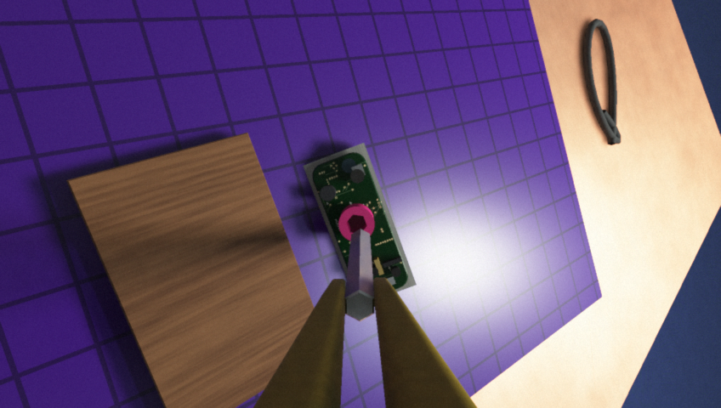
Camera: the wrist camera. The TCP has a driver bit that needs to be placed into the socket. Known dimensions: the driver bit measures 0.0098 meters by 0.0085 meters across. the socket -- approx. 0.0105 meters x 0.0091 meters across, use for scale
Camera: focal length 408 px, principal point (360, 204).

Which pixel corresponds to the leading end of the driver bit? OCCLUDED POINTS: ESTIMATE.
(360, 238)

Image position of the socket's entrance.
(356, 224)

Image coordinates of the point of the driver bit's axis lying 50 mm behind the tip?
(360, 277)

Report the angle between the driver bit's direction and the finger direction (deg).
3 deg

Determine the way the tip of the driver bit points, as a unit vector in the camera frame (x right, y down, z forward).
[0.00, -0.18, 0.98]

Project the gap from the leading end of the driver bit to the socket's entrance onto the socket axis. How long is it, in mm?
Unclear from nearly end-on: probably 6 to 27 mm. A side view would settle it.

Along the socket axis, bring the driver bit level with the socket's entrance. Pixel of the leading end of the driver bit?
(360, 232)

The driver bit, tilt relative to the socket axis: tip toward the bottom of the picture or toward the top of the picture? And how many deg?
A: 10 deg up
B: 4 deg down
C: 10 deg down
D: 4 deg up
D

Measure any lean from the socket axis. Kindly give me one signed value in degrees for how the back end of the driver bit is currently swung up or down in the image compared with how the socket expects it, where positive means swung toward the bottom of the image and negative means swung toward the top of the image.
+4°

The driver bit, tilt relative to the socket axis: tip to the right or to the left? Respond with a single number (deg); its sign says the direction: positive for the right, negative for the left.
+1

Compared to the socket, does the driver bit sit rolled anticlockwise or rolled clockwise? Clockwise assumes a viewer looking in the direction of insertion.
Clockwise

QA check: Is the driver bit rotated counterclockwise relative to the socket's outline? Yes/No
No

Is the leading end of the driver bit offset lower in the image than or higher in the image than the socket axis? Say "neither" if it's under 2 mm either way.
Lower

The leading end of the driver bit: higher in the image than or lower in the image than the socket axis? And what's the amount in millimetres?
Lower, 4.4 mm
